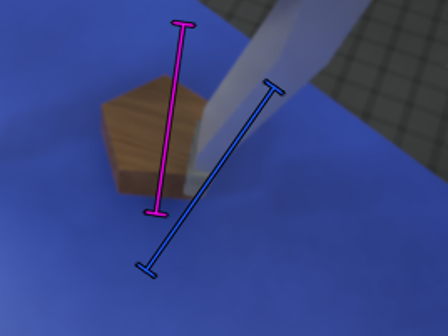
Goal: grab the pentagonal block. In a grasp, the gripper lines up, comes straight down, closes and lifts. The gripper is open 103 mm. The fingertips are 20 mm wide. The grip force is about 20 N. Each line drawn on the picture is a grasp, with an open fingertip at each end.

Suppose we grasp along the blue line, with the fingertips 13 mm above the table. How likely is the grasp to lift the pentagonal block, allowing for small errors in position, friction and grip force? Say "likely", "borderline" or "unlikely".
likely
